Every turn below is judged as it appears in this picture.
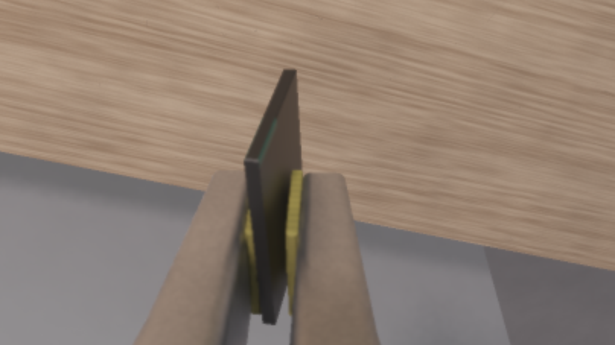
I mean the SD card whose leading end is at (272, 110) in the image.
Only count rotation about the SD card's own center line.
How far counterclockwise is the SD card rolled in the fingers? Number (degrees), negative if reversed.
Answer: -9
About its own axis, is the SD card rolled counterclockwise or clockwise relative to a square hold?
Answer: Clockwise
